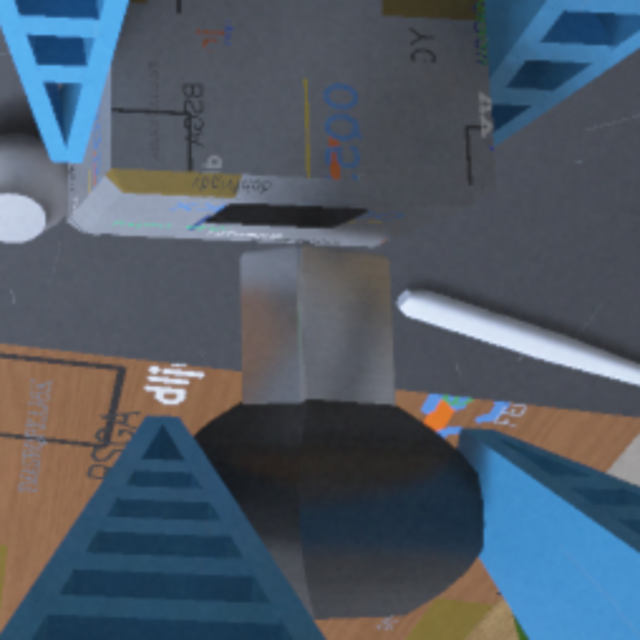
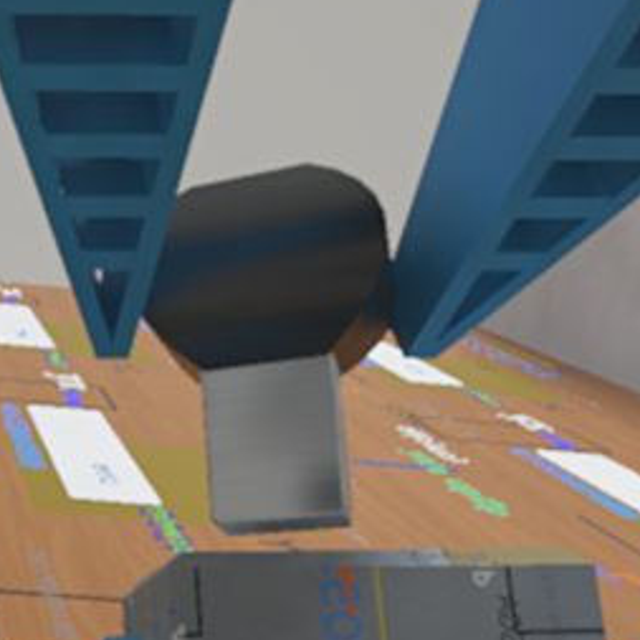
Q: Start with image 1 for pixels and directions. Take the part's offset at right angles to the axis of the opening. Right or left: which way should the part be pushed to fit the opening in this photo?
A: It should be pushed to the left.
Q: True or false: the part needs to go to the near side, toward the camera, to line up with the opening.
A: True
